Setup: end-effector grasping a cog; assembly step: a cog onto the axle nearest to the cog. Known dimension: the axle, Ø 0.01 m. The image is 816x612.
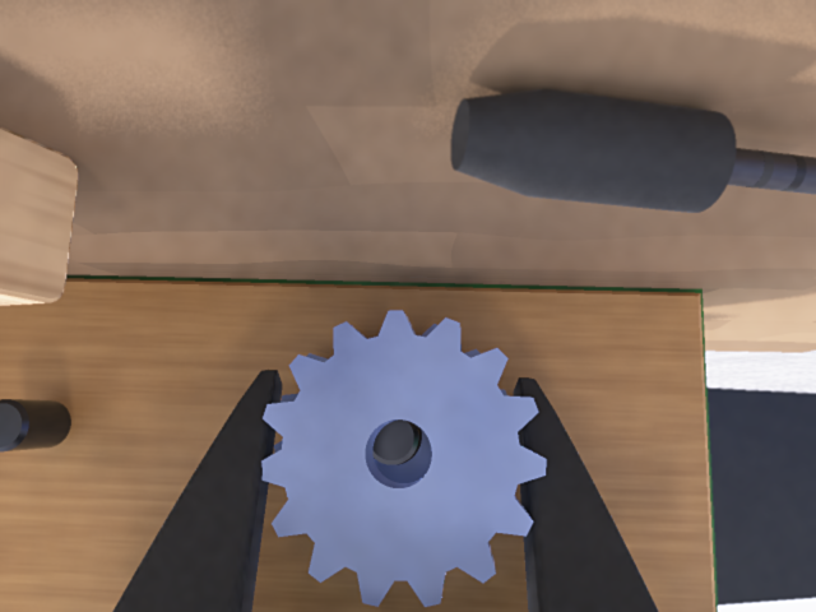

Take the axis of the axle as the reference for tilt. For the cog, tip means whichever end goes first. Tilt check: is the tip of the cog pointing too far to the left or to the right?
right
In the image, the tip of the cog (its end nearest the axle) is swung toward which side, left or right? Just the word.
right
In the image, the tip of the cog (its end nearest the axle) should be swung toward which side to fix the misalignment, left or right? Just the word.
left
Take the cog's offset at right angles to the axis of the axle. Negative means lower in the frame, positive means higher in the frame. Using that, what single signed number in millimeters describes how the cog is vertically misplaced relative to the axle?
-2.1 mm
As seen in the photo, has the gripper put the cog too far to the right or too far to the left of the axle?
It has put it too far to the right.
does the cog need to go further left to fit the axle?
yes
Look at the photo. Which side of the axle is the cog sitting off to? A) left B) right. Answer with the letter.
B
